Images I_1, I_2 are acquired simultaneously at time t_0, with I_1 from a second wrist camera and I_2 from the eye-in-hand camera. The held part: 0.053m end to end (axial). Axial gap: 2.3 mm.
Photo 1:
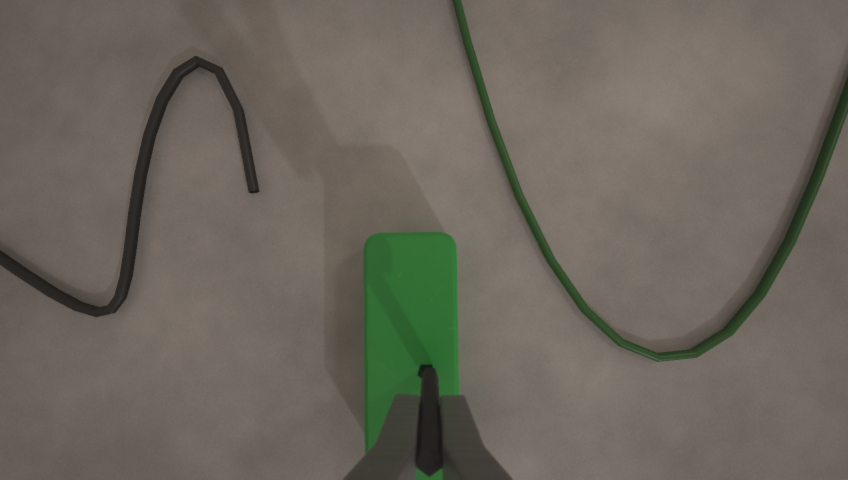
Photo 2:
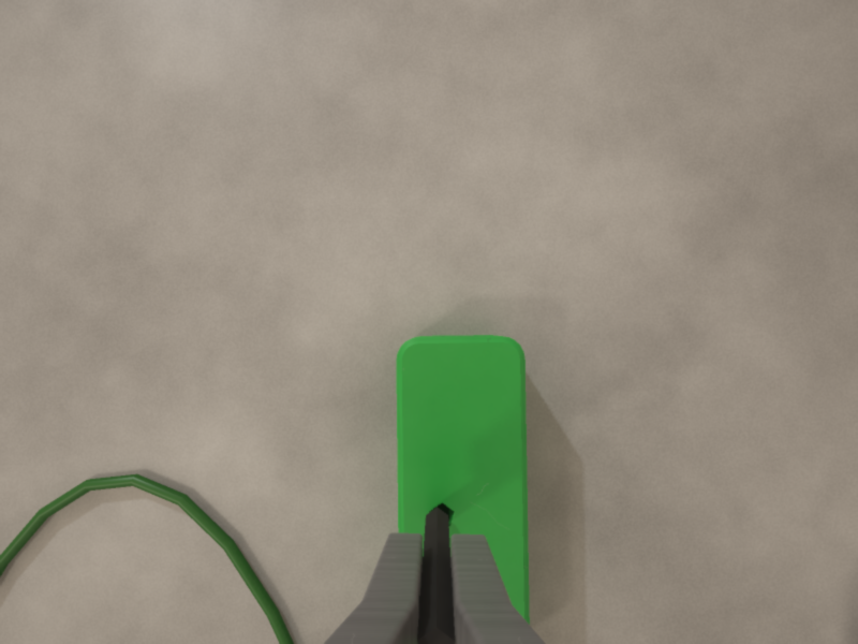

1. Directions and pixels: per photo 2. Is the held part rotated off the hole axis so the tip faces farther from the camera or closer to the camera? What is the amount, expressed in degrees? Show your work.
If it were straight, the held part would be seen about 23° from end-on
It's seen about 23° from end-on
Its tail end leans 23 - 23 = 0°
Answer: 0°

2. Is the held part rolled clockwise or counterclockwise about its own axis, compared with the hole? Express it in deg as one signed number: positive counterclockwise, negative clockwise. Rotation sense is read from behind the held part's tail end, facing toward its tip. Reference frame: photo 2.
-1

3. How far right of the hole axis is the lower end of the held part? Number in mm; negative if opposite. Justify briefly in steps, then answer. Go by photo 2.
Tip at (437,519), hole at (442,516)
Gap along the axis ≈ 2.3 mm
Pushed straight in, it lands at (437,515)
Its miss has a component of 5.0 px left
Scale that way ≈ 3.34 px/mm
Offset = 5.0 / 3.34 = 1.5 mm
Answer: -1.5
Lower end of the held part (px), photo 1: (429,374)
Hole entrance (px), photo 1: (426,372)
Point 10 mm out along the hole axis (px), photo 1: (425,382)
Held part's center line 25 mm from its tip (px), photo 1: (429,405)
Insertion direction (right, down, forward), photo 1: [0.02, 0.03, 1.00]
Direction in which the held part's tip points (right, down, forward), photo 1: [0.02, 0.02, 1.00]
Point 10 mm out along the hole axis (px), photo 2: (442,531)
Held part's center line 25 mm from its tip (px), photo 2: (436,563)
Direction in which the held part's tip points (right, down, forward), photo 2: [0.02, 0.02, 1.00]
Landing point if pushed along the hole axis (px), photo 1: (429,372)
